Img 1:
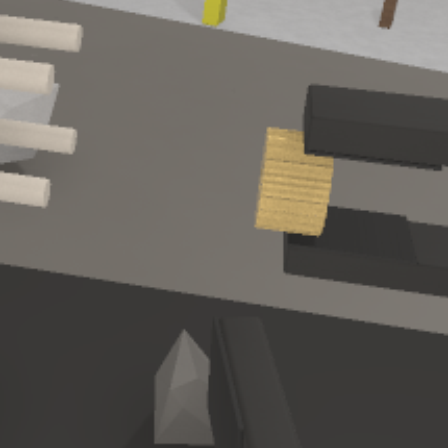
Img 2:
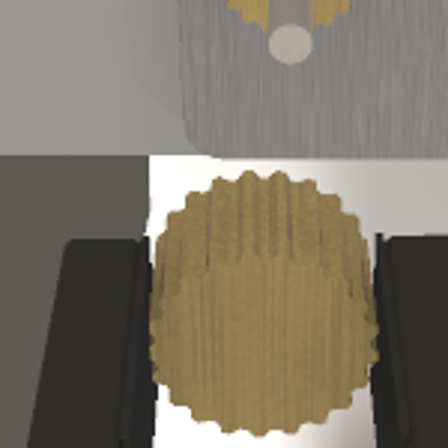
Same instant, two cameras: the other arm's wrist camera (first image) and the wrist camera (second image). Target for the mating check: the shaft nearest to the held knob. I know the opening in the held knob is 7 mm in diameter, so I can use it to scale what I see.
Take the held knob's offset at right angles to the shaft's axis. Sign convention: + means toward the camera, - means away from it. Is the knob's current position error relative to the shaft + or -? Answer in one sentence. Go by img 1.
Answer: The error is -.

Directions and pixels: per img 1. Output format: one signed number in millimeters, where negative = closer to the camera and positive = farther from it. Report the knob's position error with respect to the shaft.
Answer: 4
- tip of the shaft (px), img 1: (73, 141)
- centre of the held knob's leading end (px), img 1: (261, 177)
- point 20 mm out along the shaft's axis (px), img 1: (148, 152)
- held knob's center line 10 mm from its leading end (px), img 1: (300, 182)
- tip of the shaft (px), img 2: (290, 44)
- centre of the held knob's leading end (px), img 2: (261, 259)
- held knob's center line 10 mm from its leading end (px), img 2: (261, 312)
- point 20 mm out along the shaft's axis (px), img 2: (291, 114)
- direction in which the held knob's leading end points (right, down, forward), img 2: [-0.01, -0.44, 0.90]
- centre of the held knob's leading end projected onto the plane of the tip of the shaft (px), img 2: (265, 57)
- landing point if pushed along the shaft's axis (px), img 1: (75, 150)

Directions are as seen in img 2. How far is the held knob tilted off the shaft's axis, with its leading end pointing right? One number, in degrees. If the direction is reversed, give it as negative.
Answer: -1
